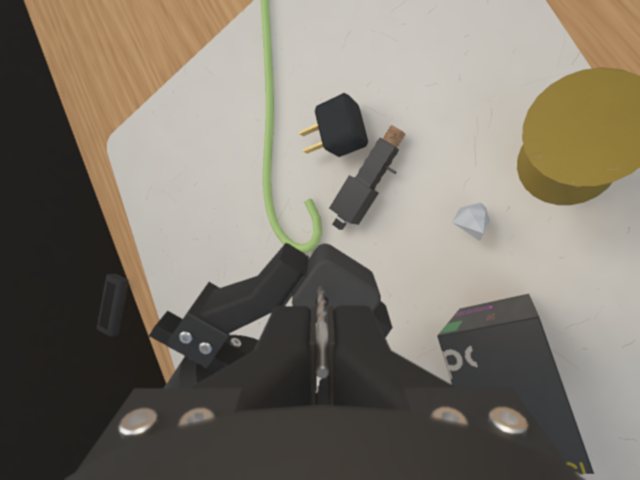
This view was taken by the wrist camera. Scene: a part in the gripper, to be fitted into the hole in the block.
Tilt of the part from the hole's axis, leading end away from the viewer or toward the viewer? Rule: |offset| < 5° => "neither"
neither
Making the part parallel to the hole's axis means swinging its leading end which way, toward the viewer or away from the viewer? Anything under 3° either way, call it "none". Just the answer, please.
none
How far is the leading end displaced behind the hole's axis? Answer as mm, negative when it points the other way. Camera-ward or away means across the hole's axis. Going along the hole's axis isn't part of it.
-5.1
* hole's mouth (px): (322, 302)
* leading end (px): (322, 289)
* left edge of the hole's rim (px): (316, 302)
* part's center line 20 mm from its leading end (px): (322, 316)
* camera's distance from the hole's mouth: 13.4 cm
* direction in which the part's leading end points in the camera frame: [0.00, -0.27, 0.96]
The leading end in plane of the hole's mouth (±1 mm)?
yes
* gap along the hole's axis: 0.2 mm
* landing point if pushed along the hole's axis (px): (322, 289)
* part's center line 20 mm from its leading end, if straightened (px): (322, 318)
